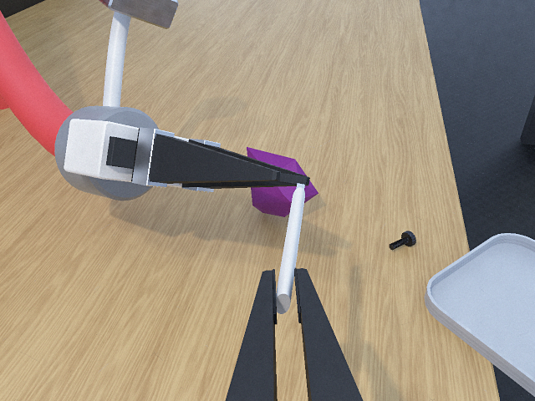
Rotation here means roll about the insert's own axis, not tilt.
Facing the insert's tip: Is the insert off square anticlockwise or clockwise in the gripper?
anticlockwise

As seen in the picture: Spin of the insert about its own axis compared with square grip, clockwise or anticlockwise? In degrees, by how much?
clockwise, 11 degrees

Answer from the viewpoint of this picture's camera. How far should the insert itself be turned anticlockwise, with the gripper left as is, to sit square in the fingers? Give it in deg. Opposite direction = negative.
+11
